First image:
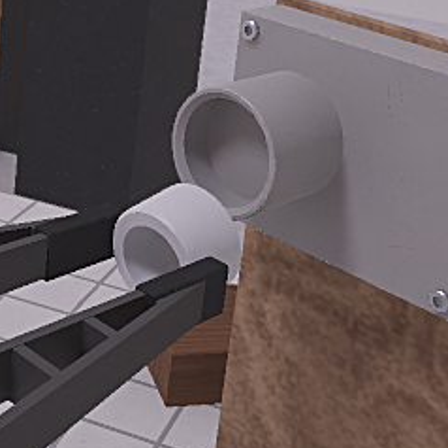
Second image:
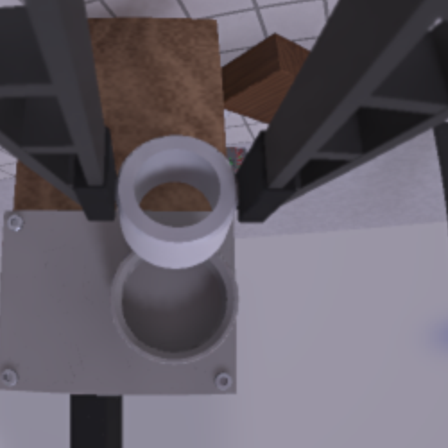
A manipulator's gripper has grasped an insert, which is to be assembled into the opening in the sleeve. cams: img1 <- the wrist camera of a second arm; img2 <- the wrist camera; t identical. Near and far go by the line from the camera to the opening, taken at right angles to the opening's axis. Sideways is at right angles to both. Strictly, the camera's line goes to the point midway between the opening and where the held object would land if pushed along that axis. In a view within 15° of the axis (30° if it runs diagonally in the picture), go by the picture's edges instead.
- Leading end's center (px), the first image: [197, 235]
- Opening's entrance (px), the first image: [220, 154]
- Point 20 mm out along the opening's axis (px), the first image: [177, 167]
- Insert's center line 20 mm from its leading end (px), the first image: [154, 262]
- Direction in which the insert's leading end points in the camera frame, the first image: [0.68, -0.25, 0.69]
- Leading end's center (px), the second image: [174, 215]
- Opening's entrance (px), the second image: [174, 298]
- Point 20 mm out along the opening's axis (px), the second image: [179, 293]
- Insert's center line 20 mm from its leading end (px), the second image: [177, 188]
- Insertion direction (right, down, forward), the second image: [0.00, 0.21, 0.98]
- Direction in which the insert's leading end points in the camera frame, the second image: [0.04, 0.35, 0.93]
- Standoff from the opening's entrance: 6.9 mm
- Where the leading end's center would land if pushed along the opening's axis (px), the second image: [173, 220]
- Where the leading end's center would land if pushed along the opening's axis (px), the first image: [211, 230]
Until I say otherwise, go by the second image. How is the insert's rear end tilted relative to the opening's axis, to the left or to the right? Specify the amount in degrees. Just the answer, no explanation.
Left, 2°
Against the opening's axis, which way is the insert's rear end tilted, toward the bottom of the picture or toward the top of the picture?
Up
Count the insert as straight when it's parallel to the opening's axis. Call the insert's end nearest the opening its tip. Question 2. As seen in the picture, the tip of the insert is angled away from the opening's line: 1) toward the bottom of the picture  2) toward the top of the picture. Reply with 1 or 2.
1
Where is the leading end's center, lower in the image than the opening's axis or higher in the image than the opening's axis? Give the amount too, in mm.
Higher, 25.5 mm
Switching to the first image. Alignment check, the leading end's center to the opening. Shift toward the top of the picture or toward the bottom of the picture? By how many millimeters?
Up, 21.2 mm
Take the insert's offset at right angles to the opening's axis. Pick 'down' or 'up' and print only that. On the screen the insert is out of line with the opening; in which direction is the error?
down
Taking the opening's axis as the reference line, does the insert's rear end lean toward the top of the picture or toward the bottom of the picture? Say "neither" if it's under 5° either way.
Down
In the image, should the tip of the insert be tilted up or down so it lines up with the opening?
down
